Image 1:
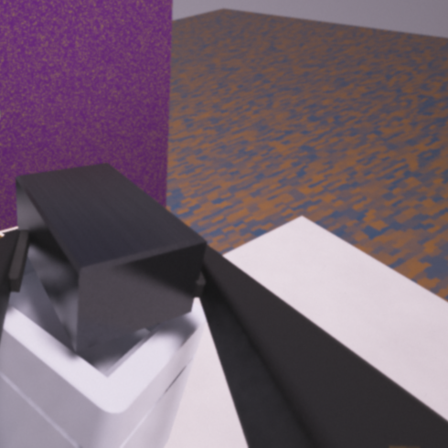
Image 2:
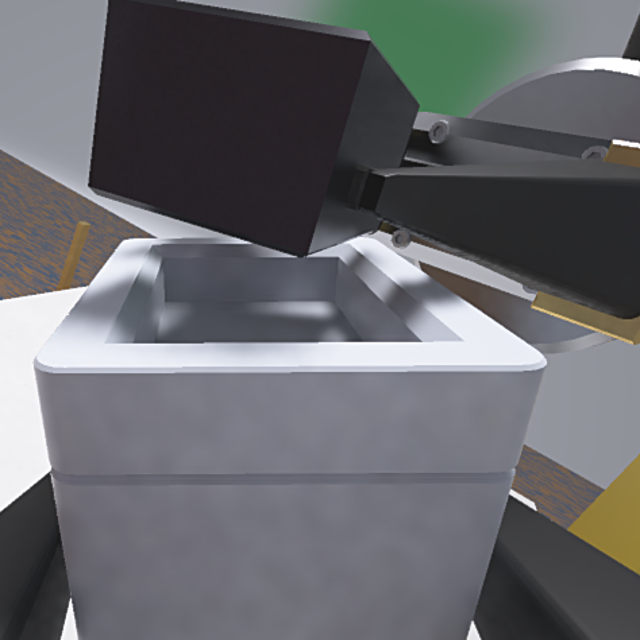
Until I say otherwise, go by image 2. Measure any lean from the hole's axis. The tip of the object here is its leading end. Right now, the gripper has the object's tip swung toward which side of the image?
Left
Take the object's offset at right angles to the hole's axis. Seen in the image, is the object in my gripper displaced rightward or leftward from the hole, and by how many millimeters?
Leftward, 1.1 mm
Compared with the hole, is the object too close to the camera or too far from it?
Too far
